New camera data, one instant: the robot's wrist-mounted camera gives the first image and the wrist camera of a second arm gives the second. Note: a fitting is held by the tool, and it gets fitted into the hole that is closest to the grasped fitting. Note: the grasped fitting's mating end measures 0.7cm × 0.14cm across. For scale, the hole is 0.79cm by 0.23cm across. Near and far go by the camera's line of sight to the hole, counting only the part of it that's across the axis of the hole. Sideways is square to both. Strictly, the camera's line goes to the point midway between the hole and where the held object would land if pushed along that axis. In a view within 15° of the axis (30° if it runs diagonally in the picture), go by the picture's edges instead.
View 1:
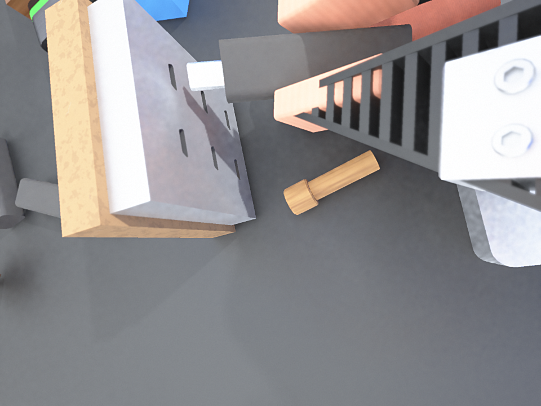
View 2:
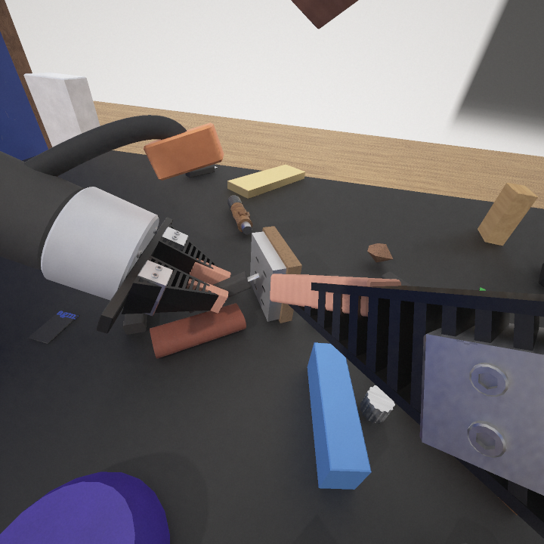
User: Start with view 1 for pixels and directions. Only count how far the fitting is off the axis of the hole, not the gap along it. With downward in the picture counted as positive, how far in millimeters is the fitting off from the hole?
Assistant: +1.8 mm
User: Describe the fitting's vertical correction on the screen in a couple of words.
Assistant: Move it up
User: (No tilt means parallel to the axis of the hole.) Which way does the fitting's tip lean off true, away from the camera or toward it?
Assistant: Toward
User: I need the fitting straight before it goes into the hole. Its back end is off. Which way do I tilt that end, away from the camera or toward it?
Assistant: Toward the camera.
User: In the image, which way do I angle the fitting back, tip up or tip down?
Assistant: Tip down
